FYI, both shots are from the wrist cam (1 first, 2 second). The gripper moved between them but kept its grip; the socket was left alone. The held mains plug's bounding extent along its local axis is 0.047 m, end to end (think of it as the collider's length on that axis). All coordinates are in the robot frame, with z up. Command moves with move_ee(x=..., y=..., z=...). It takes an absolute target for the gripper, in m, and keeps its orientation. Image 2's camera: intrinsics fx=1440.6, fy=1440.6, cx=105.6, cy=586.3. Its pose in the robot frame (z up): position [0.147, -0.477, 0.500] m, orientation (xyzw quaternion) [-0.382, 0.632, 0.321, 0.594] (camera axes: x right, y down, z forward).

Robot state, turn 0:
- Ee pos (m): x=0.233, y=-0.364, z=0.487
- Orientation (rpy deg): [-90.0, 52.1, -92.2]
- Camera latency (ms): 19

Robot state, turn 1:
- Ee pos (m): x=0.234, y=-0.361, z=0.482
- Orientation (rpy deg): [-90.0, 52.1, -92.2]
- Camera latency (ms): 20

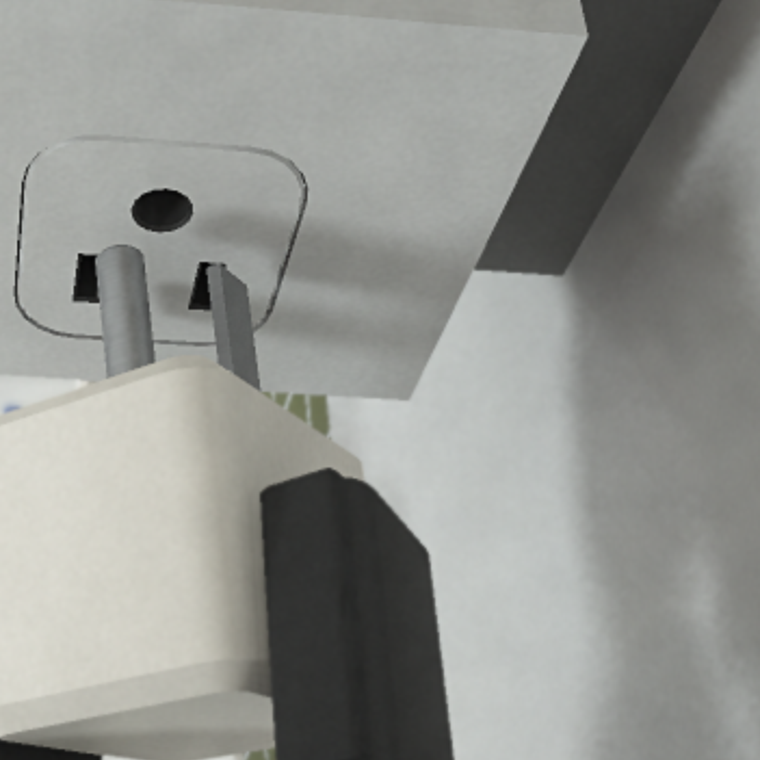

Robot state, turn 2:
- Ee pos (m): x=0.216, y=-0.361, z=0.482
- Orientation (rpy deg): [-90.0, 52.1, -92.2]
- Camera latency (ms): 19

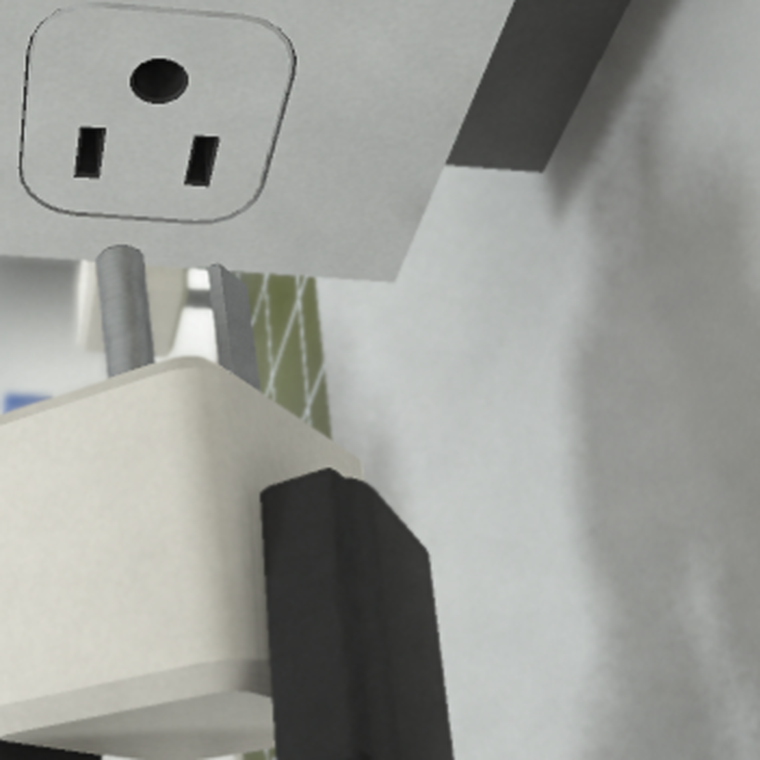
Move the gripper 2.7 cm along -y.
move_ee(x=0.216, y=-0.388, z=0.482)
